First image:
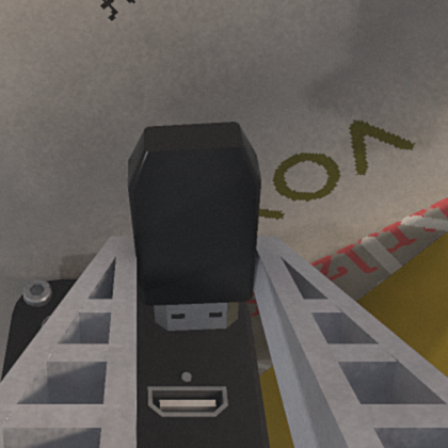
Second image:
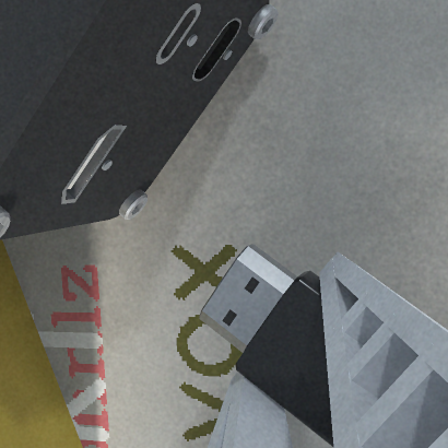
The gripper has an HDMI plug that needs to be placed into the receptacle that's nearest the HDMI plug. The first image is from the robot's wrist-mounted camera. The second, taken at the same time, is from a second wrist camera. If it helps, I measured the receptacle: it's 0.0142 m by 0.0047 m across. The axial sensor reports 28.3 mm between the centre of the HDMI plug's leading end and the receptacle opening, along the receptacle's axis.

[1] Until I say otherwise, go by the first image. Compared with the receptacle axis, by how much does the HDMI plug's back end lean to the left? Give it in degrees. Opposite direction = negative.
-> 4
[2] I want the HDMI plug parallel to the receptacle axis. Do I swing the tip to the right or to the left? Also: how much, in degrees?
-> 4° left
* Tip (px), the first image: (196, 319)
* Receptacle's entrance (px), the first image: (187, 401)
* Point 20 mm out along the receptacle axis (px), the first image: (193, 346)
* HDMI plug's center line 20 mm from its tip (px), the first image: (194, 242)
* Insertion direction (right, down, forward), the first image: [0.00, 0.74, 0.67]
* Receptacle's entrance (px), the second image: (90, 164)
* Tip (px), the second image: (223, 281)
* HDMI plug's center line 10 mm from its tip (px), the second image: (275, 321)
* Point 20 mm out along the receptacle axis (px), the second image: (182, 246)
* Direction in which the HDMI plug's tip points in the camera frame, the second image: [-0.79, -0.59, 0.19]
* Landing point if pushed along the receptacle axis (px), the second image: (90, 165)
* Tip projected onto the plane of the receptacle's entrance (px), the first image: (187, 401)
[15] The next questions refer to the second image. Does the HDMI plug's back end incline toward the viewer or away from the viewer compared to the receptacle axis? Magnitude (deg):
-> 1° toward
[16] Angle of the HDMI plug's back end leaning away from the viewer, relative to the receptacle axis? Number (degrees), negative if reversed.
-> -1
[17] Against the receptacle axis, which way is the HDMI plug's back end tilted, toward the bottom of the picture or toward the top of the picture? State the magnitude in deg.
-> 4° up
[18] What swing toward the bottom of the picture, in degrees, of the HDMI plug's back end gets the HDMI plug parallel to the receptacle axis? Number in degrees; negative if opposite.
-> 4
